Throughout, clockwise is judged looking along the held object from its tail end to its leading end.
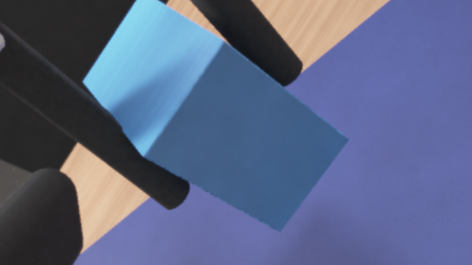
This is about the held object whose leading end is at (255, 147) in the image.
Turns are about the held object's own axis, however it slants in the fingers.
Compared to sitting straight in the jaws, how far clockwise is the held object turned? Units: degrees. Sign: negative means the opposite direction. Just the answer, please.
9
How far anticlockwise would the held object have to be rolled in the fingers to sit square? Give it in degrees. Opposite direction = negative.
9
